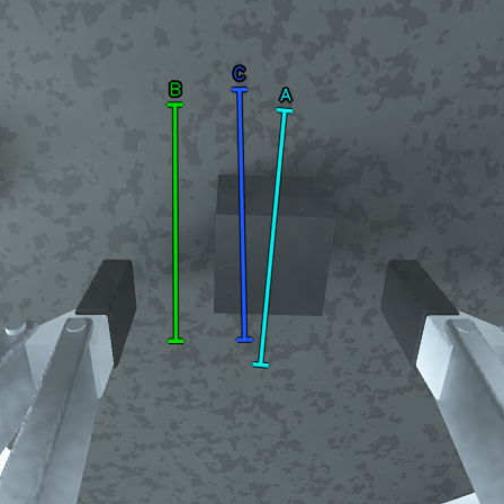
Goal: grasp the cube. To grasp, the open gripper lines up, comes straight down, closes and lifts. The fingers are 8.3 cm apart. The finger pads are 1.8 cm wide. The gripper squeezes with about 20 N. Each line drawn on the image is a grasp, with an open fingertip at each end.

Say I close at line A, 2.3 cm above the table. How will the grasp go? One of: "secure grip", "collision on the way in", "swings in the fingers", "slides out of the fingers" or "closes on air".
secure grip
